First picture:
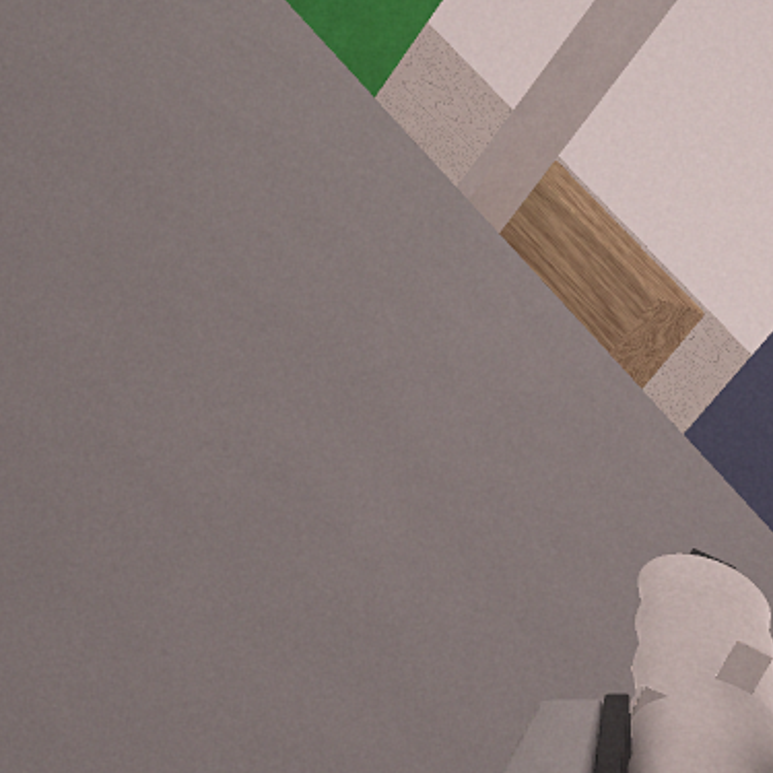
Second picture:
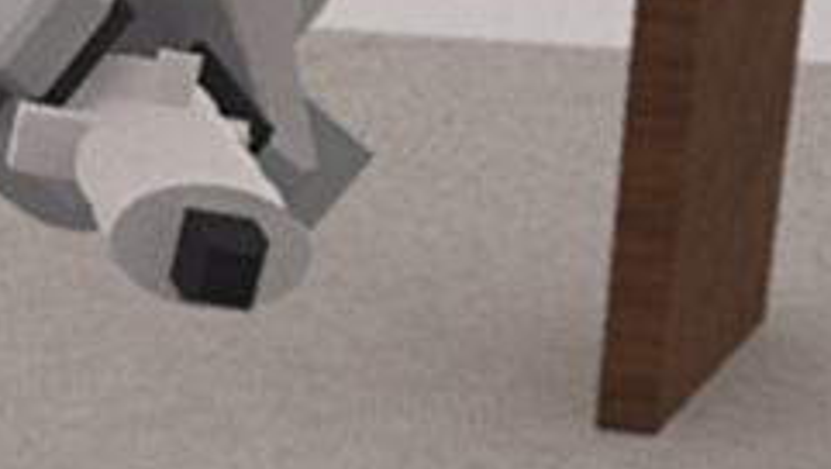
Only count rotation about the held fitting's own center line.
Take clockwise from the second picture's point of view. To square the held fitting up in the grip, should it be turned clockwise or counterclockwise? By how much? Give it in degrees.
clockwise, 28°

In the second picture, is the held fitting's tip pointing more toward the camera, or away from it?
toward

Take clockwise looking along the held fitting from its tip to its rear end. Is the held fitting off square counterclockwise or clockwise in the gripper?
counterclockwise

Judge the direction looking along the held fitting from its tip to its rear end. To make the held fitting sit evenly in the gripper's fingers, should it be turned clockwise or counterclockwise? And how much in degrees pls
clockwise, 28°
